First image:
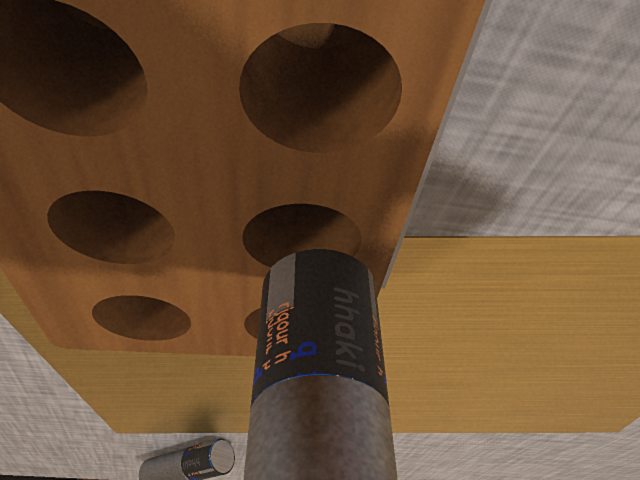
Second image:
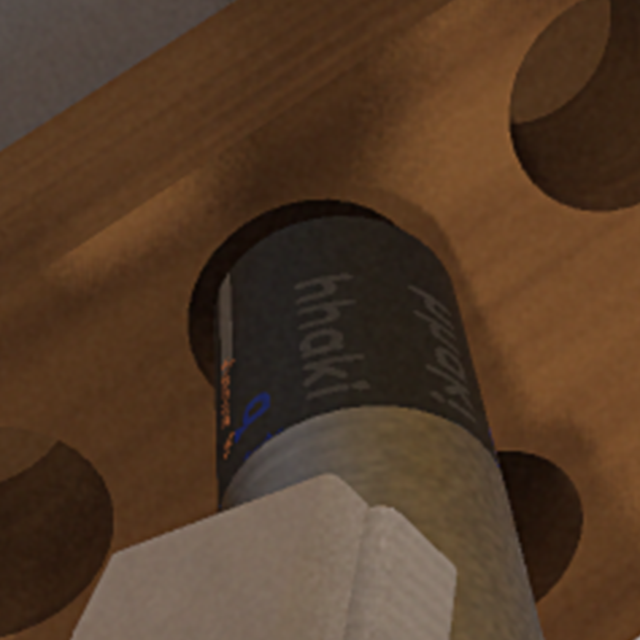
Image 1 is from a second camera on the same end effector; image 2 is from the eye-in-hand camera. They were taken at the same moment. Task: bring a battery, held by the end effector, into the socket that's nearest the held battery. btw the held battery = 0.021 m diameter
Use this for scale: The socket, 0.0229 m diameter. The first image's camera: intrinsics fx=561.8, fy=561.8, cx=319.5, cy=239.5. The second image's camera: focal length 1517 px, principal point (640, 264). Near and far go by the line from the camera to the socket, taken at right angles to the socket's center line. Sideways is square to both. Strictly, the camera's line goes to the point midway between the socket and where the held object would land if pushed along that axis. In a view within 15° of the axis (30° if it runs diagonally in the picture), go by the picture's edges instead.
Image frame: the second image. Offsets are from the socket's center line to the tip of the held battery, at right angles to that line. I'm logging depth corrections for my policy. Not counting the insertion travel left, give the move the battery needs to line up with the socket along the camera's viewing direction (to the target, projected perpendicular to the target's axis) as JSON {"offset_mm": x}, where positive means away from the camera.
{"offset_mm": 3.6}
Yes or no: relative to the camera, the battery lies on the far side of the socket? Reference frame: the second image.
No
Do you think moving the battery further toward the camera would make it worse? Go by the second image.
Yes
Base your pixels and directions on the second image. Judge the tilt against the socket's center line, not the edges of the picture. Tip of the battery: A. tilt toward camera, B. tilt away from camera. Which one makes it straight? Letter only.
B
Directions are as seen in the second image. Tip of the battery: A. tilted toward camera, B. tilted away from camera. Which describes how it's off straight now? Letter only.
A
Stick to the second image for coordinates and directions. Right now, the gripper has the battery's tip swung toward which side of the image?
Right
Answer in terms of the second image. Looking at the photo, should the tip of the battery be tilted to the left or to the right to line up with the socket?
To the left.
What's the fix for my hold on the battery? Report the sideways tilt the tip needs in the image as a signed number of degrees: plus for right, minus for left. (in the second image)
-13.2°
